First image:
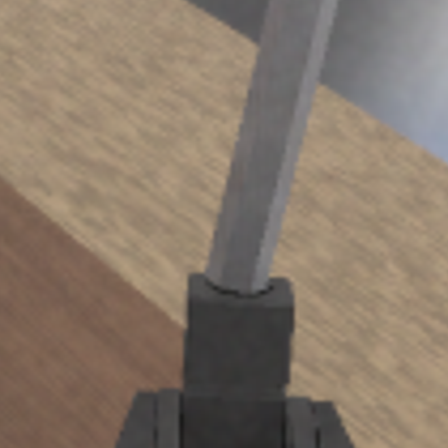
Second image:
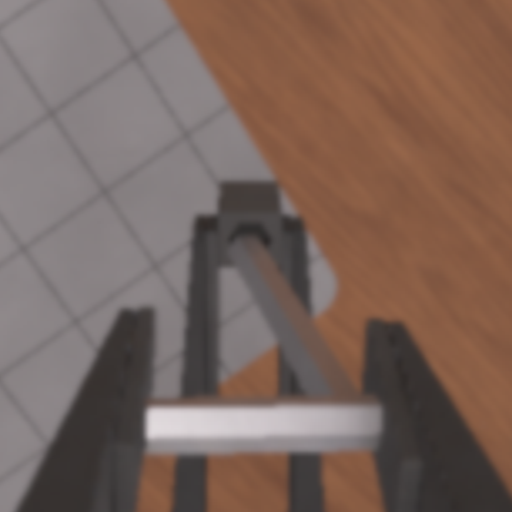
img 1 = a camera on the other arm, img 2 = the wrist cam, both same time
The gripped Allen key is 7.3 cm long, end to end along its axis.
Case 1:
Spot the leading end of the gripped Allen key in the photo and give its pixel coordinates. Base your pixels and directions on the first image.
(233, 285)

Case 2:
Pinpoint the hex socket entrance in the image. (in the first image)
(240, 286)

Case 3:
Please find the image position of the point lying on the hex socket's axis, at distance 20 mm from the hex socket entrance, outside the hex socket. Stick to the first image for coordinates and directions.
(252, 94)

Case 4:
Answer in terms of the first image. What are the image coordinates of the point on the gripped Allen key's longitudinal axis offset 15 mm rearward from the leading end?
(268, 144)

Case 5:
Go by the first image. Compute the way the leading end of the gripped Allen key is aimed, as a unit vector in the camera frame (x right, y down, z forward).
[-0.21, 0.93, 0.29]

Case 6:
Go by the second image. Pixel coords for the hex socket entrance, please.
(250, 240)

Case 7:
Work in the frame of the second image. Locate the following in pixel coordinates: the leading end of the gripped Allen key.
(245, 251)

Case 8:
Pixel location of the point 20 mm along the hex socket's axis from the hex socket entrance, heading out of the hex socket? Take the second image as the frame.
(251, 275)

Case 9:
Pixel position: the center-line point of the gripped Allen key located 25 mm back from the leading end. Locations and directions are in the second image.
(275, 300)

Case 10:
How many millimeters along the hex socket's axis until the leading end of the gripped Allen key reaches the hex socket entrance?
0.6 mm

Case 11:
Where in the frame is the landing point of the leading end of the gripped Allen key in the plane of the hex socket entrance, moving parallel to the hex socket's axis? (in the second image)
(245, 250)

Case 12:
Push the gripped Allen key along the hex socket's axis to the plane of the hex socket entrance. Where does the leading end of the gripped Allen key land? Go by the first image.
(233, 291)

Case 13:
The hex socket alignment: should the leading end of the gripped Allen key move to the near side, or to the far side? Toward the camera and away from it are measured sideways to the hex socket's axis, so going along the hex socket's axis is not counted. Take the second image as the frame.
near side

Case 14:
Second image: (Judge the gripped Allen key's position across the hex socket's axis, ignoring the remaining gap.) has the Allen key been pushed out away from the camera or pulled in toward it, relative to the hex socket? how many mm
pushed out away from the camera, 1.8 mm

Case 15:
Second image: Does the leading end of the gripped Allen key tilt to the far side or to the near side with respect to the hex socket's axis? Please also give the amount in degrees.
1° to the near side

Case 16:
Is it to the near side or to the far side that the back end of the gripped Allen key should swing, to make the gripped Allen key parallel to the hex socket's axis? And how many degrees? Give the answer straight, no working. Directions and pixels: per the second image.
1° to the near side

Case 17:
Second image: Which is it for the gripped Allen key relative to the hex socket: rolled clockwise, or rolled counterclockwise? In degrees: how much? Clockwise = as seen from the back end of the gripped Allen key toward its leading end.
2° clockwise

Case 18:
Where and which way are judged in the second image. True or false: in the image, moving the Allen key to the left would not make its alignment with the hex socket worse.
False

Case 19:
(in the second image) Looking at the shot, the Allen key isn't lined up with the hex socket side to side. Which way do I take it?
Right

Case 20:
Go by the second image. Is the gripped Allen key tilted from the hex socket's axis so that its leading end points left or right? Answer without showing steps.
left

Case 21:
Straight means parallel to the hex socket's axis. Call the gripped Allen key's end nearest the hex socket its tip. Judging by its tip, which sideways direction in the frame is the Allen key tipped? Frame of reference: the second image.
Left

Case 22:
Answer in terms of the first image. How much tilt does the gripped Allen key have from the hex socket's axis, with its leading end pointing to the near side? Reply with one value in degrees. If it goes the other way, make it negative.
0
